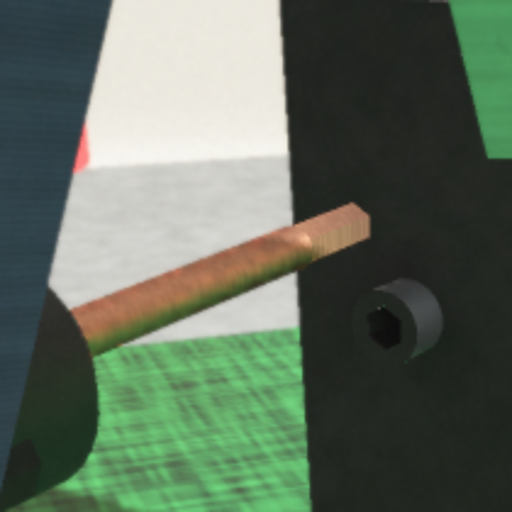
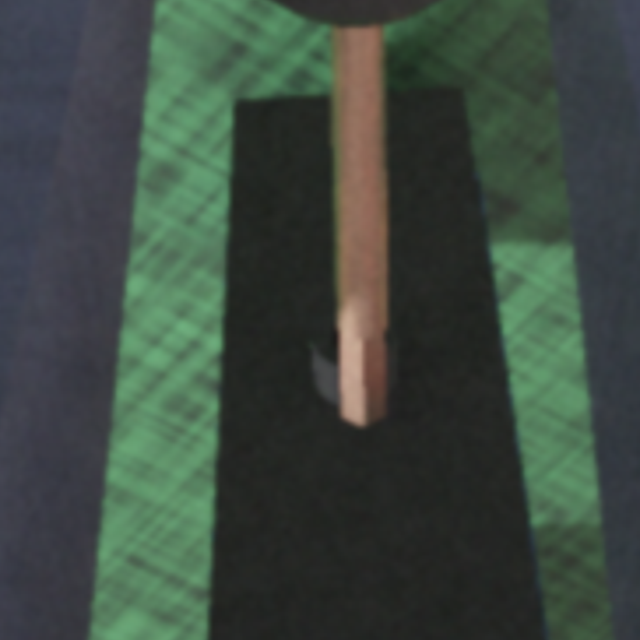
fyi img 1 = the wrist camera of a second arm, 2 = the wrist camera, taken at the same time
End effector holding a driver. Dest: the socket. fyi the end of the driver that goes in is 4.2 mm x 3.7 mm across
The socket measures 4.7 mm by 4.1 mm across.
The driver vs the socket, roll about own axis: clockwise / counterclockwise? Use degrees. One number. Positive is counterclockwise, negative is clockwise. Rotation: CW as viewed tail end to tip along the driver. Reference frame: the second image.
-2
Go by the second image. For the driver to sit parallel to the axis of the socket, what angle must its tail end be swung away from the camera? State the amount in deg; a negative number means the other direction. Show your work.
If it were straight, the driver would be seen about 41° from end-on
It's seen about 43° from end-on
Its tail end leans 43 - 41 = 2° farther from the camera, so its tip points closer to the camera
Answer: -2
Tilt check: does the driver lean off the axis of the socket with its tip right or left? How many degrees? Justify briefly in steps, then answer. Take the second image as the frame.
Tip at (363, 408)
30 mm back along its center line: (359, 129)
If it were straight, that would be at (347, 137)
The difference has a component of 12.2 px right
At about 12.53 px/mm, that's 12.2 / 12.53 = 1.0 mm
Its tail end leans asin(1.0 / 30) = 2° that way, so its tip points left
Answer: left, 2 degrees
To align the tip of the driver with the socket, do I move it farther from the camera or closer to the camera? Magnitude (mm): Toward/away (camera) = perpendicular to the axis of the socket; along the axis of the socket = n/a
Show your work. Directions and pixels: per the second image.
The second image: tip at (363, 408), socket at (353, 333)
The first image: tip at (355, 222), socket at (384, 328)
Let g be the gap along the axis, d the offset away from the second image's camera, and s the offset to the right in the second image
s ≈ 0.5 mm
In the second image it looks -6.1 mm out along the axis: 0.69 g + 0.73 d = -6.1
In the first image it looks -10.5 mm across the axis (down is positive): 0.88 d - 0.48 s = -10.5
Solving: g = 3.5 mm, d = -11.7 mm
Answer: farther, 11.7 mm
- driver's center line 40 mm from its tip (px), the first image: (67, 339)
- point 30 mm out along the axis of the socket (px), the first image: (203, 415)
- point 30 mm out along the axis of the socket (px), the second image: (338, 78)
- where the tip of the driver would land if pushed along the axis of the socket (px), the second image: (365, 437)
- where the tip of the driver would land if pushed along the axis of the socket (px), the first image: (374, 215)
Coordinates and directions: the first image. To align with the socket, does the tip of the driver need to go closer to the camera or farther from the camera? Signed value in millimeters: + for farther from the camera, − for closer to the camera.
4.6
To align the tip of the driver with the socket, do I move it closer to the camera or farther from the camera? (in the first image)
farther
